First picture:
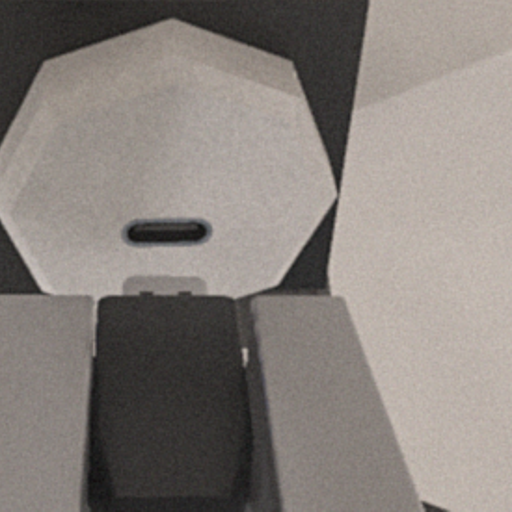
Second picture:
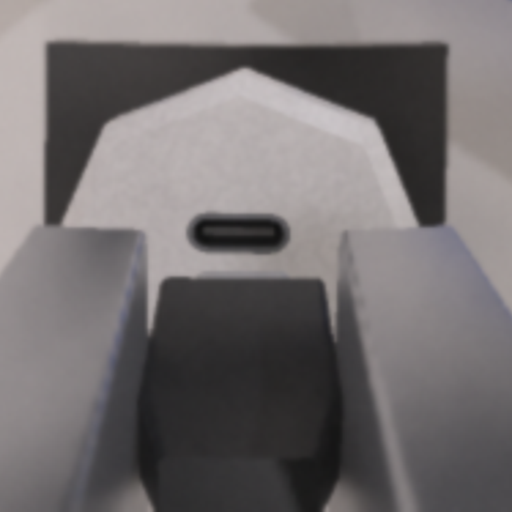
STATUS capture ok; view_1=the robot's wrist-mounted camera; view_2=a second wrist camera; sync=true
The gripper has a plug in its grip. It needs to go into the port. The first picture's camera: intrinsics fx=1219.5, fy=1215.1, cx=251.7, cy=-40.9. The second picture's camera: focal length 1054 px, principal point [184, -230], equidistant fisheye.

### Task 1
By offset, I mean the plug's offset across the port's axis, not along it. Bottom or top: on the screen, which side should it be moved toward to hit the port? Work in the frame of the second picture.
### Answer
top
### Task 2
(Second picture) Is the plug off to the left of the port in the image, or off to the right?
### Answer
It's off to the right.
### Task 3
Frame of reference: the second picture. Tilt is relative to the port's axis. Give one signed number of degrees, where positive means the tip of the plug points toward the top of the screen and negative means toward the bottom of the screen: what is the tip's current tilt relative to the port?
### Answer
10
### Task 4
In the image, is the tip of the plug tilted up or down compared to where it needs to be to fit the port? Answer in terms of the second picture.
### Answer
up
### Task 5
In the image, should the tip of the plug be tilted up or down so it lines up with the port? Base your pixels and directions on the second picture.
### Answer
down
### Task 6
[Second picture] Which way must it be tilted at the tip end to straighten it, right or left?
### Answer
right
